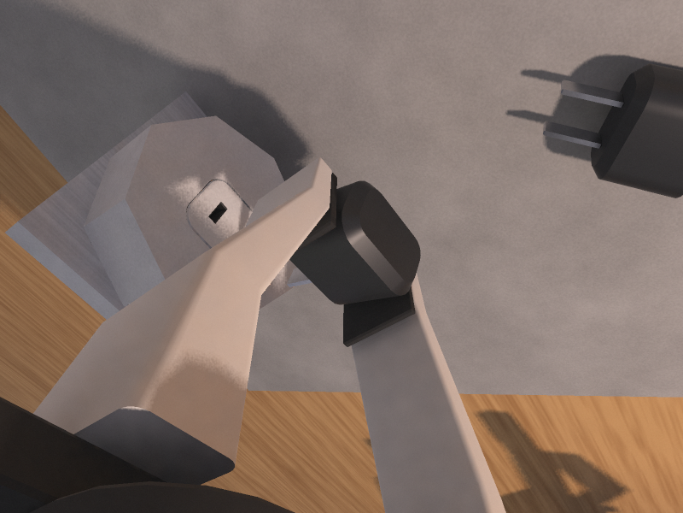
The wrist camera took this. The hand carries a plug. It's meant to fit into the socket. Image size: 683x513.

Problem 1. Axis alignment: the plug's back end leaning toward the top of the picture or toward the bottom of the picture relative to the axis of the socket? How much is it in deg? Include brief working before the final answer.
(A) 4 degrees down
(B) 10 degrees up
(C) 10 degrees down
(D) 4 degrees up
Tip at (277, 265)
30 mm back along its center line: (352, 246)
If it were straight, that would be at (353, 237)
The difference has a component of 7.7 px toward the bottom of the picture
At about 3.72 px/mm, that's 7.7 / 3.72 = 2.1 mm
Its back end leans asin(2.1 / 30) = 4° that way, so its tip points toward the top of the picture
=> A
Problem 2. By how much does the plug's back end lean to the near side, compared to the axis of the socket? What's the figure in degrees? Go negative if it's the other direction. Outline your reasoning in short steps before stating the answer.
If it were straight, the plug would be seen about 46° from end-on
It's seen about 43° from end-on
Its back end leans 46 - 43 = 3° to the near side, so its tip points to the far side
=> 3
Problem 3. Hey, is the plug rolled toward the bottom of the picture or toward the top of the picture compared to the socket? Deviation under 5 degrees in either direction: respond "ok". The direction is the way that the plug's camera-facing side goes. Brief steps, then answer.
Across its tip, its midline runs from (262, 250) to (292, 279)
Matched to the socket, that would run from (263, 248) to (291, 281)
So it's rolled about 7° toward the bottom of the picture
=> Down
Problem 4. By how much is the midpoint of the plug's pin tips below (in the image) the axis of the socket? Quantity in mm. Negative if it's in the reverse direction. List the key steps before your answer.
Tip at (277, 265), socket at (231, 227)
Gap along the axis ≈ 11.9 mm
Pushed straight in, it lands at (252, 274)
Its miss has a component of 51.6 px toward the bottom of the picture
Scale that way ≈ 3.14 px/mm
Offset = 51.6 / 3.14 = 16.4 mm
=> 16.4
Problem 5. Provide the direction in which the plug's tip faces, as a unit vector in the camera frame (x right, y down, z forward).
[-0.75, 0.18, 0.64]
